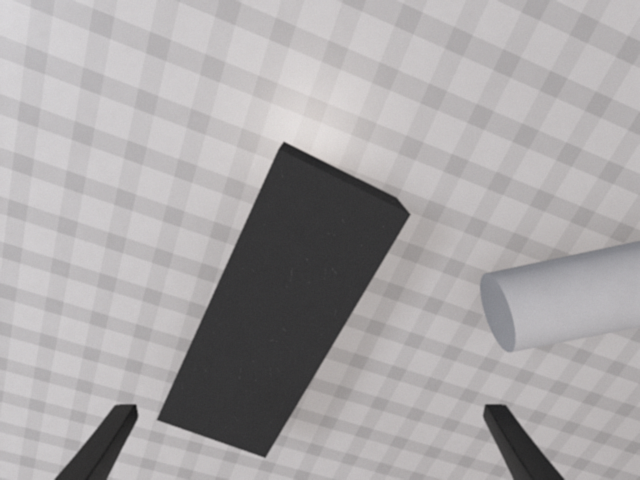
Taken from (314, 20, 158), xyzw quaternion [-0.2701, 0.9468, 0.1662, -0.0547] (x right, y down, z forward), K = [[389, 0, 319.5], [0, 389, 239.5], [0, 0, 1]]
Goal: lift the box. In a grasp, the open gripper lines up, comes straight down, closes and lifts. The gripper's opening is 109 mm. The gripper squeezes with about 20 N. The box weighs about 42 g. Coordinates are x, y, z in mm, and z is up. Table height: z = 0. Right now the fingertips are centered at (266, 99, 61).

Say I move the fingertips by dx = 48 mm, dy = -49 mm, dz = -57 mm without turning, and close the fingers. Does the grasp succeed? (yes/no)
no

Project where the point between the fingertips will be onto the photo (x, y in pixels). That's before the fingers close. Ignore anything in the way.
(274, 167)

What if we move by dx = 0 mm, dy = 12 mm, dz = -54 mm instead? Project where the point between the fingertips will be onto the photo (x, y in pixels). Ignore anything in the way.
(298, 338)

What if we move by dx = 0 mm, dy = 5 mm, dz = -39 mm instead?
(305, 348)
